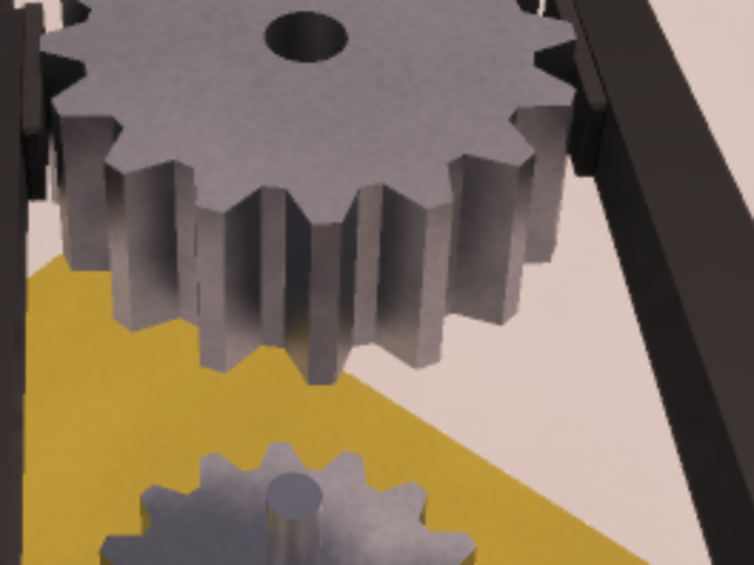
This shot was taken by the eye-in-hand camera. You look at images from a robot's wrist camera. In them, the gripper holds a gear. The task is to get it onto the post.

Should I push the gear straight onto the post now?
Yes. It's lined up and straight, so push it straight on.
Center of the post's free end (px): [294, 495]
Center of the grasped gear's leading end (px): [302, 189]
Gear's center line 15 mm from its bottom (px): [305, 49]
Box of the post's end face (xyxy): [266, 472, 322, 519]
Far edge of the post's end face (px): [294, 472]
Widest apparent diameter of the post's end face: 56 px
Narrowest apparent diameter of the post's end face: 46 px
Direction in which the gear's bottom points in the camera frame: [0.04, 0.84, 0.55]
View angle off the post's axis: 38.2°
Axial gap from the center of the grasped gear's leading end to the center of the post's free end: 40.1 mm
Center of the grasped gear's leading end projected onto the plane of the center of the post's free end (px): [295, 499]
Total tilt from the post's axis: 0.3°
